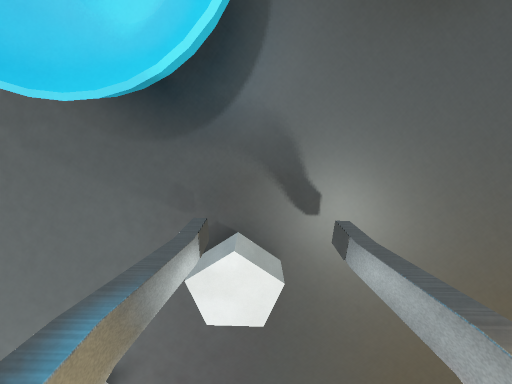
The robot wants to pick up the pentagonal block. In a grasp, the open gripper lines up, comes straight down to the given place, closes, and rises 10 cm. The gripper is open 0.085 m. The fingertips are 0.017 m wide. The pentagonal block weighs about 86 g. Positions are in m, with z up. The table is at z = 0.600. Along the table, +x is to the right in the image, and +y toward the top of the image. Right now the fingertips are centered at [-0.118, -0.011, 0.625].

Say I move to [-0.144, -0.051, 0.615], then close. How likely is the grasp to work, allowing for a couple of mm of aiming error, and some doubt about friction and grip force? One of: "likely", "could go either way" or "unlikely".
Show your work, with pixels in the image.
Open fingertips: [182, 267] and [288, 270]
Their height above the table: 0.015 m
Way in: clear.
The fingers overlap it by 0.012 m from their tips.
Width at the pads: 0.073 m
Once gripped, the pads press on it head-on.
Weight: about 86 g
Center of mass: [236, 282], 0.014 m horizontally from the middle of where it's gripped
The pads can hold that.
Answer: likely
